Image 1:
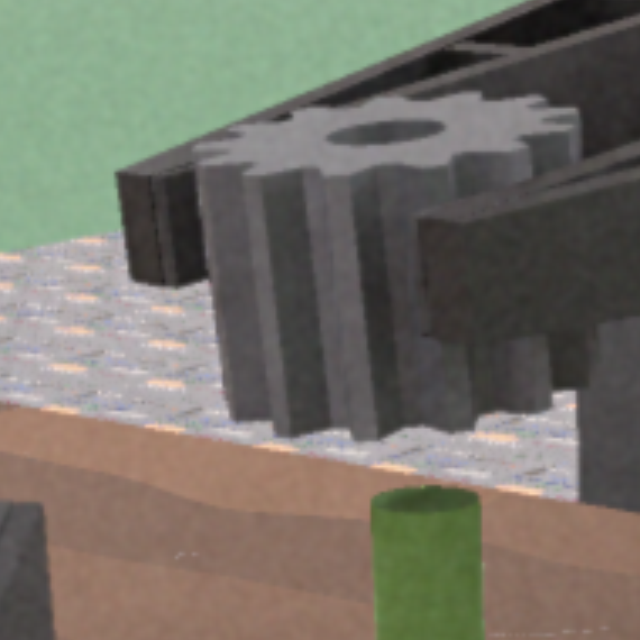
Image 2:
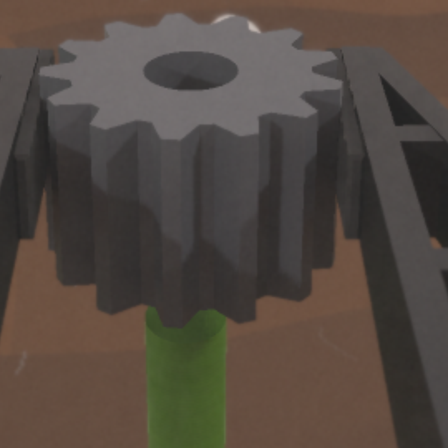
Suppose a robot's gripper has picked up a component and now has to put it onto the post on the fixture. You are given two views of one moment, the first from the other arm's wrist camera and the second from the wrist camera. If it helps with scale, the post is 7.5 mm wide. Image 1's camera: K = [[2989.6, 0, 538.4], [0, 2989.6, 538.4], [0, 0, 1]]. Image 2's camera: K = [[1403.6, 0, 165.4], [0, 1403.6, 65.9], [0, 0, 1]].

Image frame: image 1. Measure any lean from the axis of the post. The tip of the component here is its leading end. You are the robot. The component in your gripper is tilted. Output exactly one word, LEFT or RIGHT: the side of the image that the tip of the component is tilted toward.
RIGHT
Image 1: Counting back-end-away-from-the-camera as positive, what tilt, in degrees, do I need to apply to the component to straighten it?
3 degrees
